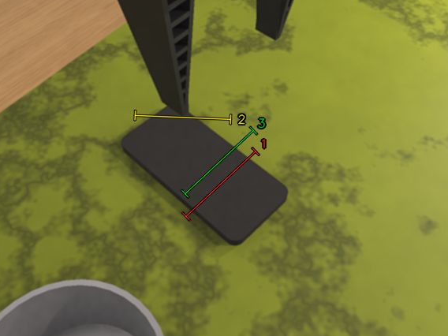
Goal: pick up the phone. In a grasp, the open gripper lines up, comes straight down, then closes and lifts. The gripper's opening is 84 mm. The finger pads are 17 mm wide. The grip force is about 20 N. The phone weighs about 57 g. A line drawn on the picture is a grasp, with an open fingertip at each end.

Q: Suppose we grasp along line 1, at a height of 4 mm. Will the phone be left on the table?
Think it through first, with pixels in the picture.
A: Open fingertips: (186, 216) and (255, 151)
Way in: clear.
The fingers overlap it by 4 mm from their tips.
Width at the pads: 64 mm
Once gripped, the pads press on it head-on.
Weight: about 57 g
Center of mass: (201, 168), 22 mm horizontally from the middle of where it's gripped
The pads can hold that.
Answer: No.
